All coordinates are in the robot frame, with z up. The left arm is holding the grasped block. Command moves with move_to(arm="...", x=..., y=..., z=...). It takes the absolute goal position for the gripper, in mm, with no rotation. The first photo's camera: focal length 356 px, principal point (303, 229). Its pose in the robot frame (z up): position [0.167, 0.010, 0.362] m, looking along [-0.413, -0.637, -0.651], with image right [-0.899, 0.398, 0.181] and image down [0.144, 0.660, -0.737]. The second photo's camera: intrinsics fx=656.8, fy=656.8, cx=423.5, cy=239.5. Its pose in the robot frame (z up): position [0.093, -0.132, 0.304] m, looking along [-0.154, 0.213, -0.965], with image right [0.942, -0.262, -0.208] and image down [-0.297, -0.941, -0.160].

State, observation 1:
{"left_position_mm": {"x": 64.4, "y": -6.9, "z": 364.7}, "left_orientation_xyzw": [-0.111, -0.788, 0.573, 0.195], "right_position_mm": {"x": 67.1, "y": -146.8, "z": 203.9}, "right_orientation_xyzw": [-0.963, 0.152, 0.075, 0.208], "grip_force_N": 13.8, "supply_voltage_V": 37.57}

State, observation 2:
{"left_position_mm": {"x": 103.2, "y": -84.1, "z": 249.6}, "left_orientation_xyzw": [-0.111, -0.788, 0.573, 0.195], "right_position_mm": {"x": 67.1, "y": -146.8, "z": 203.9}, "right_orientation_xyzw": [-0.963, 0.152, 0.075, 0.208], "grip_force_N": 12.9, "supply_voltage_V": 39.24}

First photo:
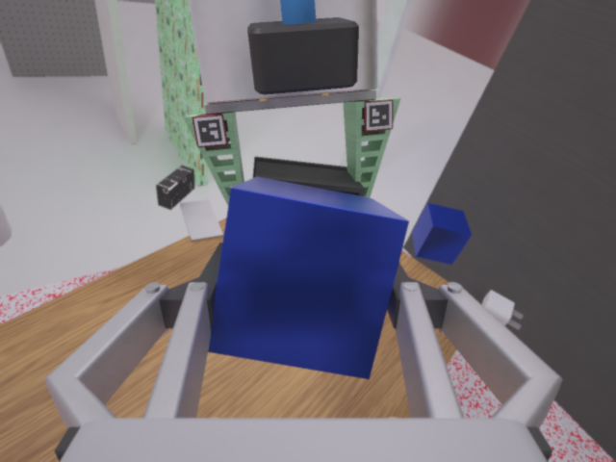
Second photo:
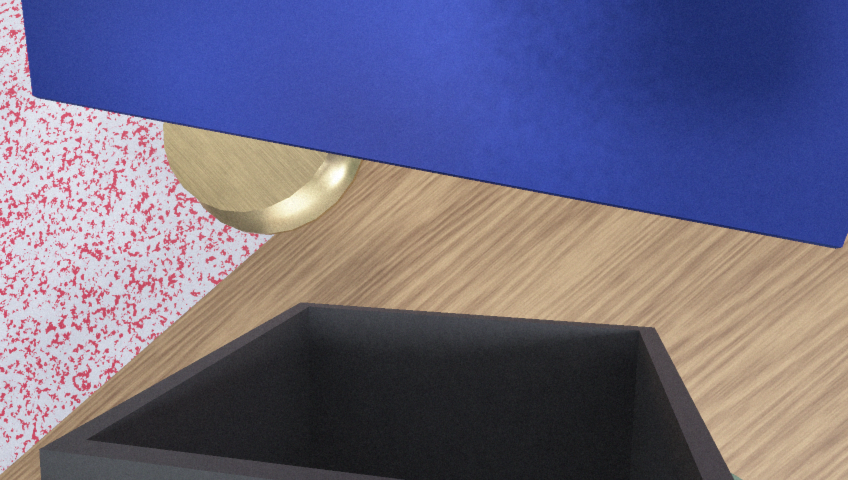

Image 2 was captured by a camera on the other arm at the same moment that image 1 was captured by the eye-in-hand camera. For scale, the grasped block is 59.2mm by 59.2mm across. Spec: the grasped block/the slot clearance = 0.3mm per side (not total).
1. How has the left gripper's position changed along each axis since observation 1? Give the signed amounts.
{"x": 38.8, "y": -77.2, "z": -115.1}

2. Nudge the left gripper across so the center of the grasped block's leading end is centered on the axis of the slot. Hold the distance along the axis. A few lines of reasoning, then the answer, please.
Now at {"x": 103.2, "y": -84.1, "z": 249.6}
Move by {"x": -4.2, "y": 4.9, "z": -10.5}
x: 103.2 - 4.2 = 99.0
y: -84.1 + 4.9 = -79.2
z: 249.6 - 10.5 = 239.1
Answer: move_to(arm="left", x=99.0, y=-79.2, z=239.1)
